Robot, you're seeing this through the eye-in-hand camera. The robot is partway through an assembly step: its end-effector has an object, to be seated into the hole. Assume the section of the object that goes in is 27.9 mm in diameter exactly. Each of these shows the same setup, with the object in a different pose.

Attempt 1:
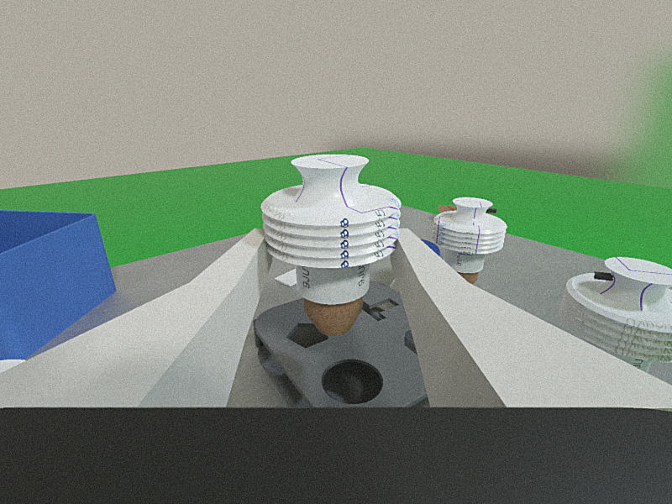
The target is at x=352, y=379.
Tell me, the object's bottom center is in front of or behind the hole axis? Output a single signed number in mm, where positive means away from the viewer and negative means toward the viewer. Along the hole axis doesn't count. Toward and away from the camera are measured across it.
5
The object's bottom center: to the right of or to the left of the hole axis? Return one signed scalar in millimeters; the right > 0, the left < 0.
-9

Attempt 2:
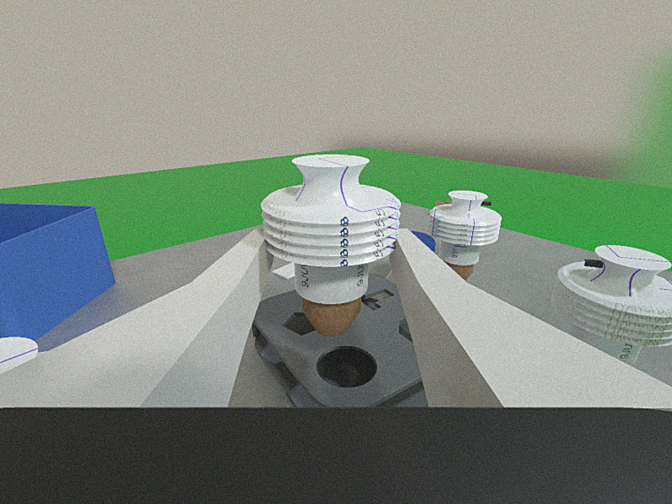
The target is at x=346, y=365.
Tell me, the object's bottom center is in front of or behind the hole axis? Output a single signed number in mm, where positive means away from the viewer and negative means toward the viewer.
-1
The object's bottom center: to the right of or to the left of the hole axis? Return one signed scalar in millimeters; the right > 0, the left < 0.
-8

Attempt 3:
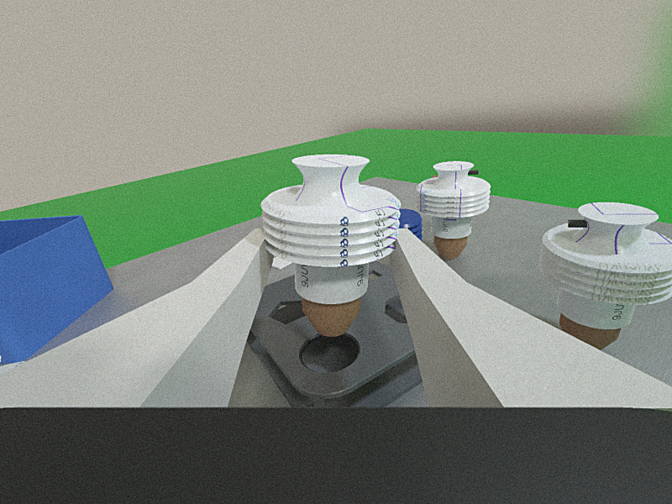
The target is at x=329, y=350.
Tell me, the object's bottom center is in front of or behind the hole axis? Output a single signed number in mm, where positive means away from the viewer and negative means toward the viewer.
-3
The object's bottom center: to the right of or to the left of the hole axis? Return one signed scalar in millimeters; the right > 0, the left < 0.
3

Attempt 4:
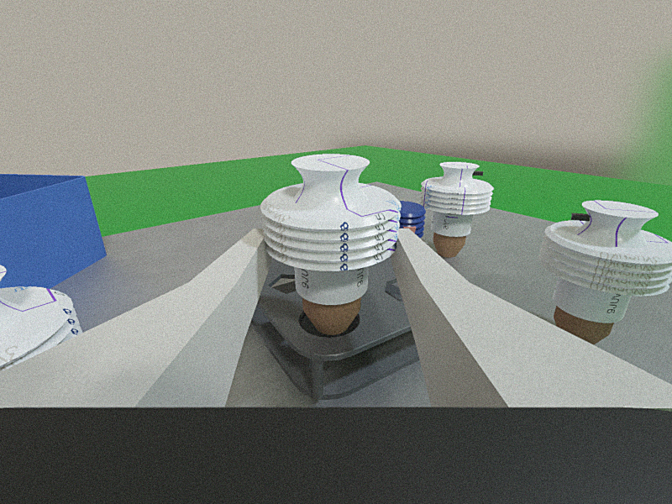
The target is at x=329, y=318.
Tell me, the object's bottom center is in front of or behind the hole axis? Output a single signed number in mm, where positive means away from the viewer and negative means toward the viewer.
-7
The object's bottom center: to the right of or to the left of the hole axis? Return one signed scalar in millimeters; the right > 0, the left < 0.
1

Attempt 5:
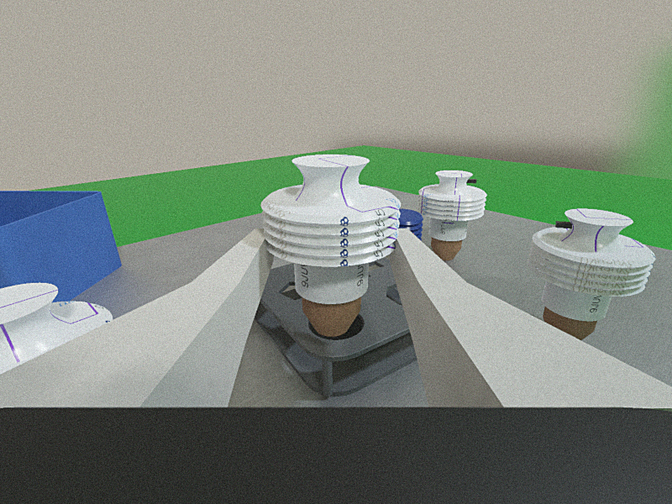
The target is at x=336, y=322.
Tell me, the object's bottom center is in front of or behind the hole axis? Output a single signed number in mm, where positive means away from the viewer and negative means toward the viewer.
-23
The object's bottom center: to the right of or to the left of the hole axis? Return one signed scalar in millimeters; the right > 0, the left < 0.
-2

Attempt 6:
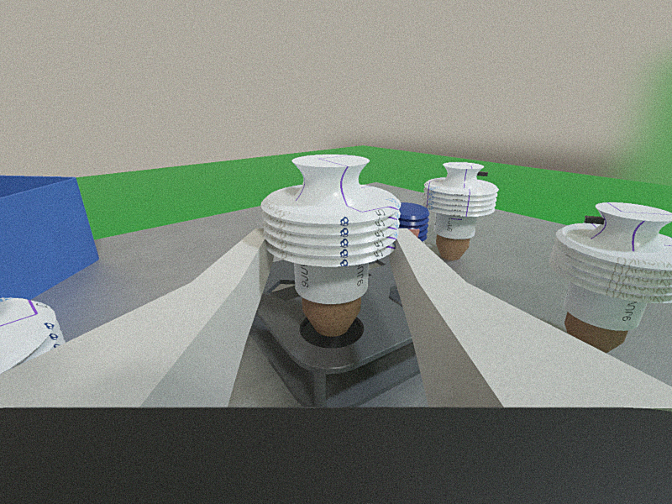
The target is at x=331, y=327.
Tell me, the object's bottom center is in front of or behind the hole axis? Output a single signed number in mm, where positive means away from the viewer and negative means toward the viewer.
0
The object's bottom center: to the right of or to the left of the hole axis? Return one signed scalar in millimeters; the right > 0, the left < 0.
0

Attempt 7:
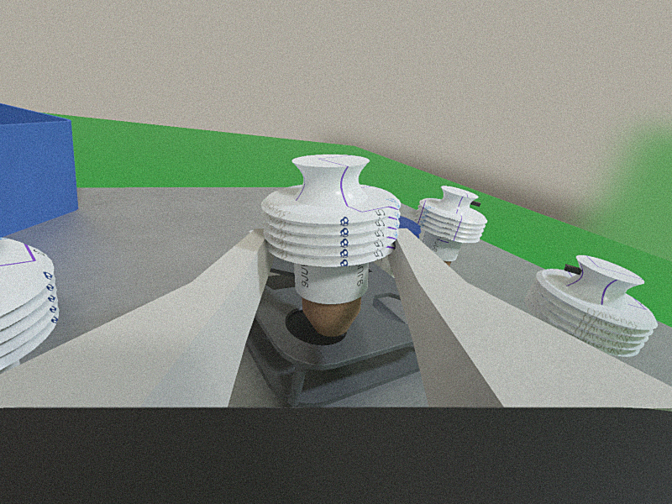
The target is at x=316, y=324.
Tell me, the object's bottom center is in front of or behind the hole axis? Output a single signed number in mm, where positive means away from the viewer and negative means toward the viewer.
-3
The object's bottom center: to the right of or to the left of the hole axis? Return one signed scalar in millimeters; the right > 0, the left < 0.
8

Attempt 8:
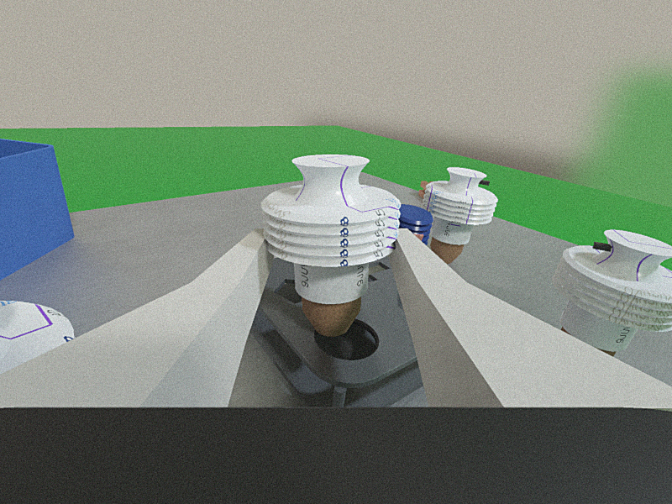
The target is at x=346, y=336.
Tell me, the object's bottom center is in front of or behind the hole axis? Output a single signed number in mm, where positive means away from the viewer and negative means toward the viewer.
3
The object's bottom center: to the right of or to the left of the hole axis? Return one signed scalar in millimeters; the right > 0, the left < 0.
-8
